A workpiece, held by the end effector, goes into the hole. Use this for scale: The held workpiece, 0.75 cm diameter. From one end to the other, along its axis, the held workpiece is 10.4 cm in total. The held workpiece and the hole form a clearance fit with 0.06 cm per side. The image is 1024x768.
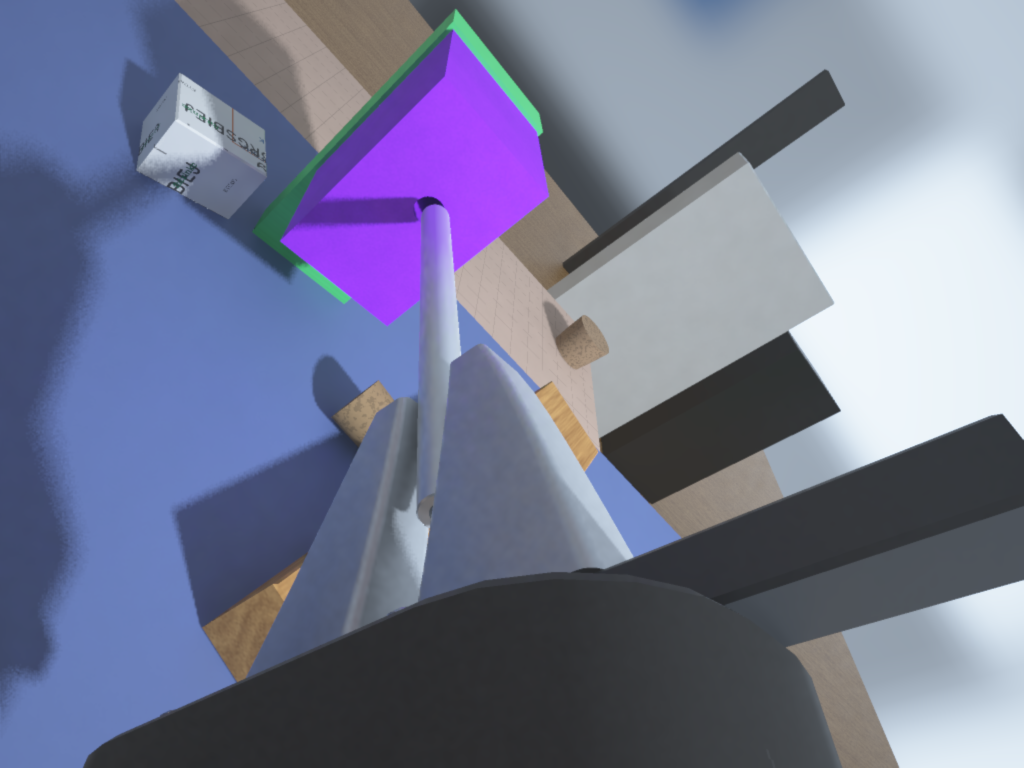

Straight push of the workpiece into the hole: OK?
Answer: Not yet. Tilt the workpiece's tail end 3° left and 6° away from the camera, pivoting on its tip. Shift the workpiece 2 mm left and 2 mm away from the camera. Then slide it straight in.
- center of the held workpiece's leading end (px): (435, 218)
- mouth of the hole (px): (429, 211)
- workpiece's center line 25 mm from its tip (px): (436, 257)
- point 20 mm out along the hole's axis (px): (423, 246)
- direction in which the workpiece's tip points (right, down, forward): [-0.11, -0.59, 0.80]
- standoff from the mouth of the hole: 7 mm
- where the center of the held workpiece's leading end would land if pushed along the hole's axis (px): (436, 207)
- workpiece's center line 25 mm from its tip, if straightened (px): (428, 266)
